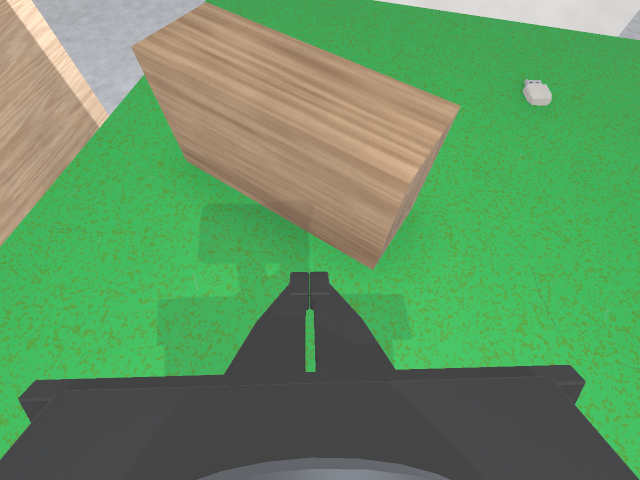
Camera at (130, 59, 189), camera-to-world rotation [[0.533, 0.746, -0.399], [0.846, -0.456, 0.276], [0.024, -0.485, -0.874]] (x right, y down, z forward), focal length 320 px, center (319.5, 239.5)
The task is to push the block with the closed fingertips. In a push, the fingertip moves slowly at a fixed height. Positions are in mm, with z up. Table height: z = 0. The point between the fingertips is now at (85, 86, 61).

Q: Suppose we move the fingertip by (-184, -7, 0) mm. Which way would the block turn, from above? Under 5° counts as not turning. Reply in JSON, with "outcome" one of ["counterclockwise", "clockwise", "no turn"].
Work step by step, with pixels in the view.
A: The push goes from (309, 279) to (154, 60).
In the view, it goes mostly up.
The center of mass is at (291, 139). Projected to the push's height, it's at (290, 117).
The push's line passes left of the center of mass.
Pushing up, left of the center of mass, turns it clockwise.
Answer: {"outcome": "clockwise"}

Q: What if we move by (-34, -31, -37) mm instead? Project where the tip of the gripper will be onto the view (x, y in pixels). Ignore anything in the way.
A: (228, 283)

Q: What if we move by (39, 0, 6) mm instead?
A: (364, 357)

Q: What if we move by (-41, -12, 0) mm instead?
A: (241, 222)

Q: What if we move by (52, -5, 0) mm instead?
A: (373, 402)

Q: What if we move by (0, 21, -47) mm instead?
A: (340, 292)

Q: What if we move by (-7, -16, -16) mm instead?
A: (271, 297)
